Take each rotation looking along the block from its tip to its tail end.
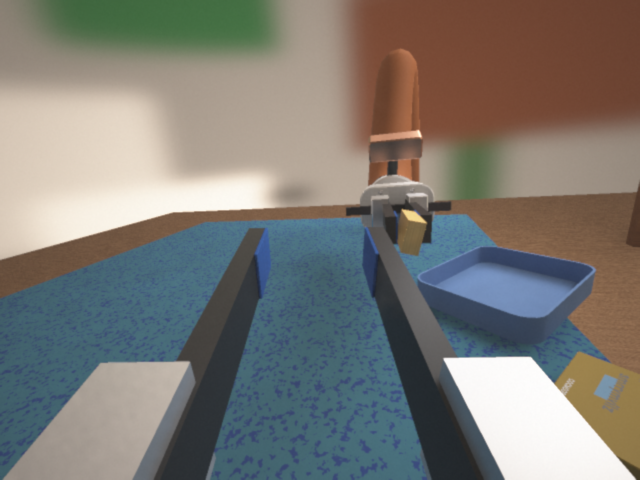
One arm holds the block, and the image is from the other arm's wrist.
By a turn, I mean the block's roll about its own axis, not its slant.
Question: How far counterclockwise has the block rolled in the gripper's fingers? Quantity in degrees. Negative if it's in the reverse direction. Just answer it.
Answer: -13
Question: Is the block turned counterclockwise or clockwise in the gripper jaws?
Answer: clockwise
